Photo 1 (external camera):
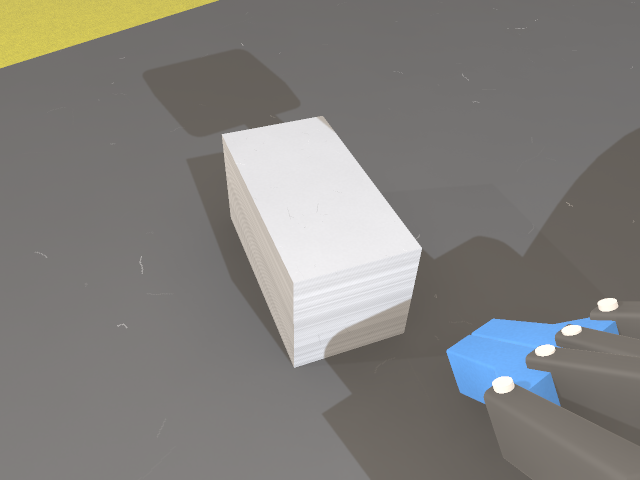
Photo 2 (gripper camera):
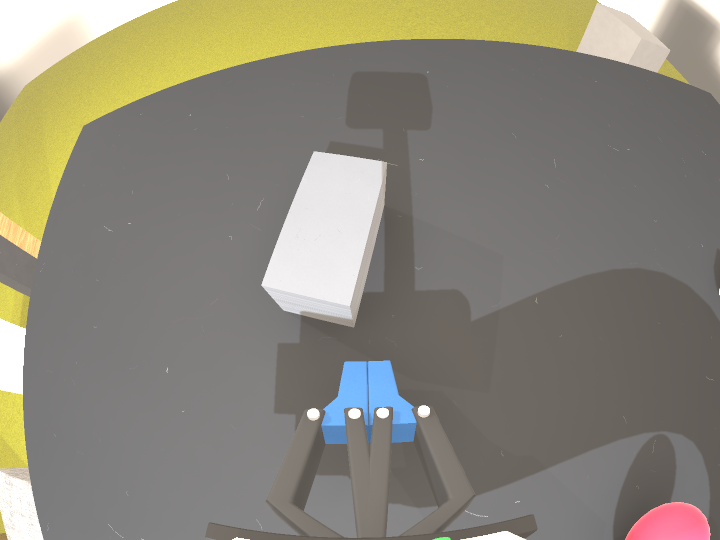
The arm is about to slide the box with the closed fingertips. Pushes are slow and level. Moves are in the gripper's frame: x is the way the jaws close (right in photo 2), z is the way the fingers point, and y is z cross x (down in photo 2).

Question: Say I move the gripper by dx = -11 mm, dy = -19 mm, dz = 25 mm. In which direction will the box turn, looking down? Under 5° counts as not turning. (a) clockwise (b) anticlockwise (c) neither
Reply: c

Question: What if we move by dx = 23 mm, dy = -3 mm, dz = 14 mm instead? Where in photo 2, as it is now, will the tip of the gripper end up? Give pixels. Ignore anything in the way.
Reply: (414, 343)
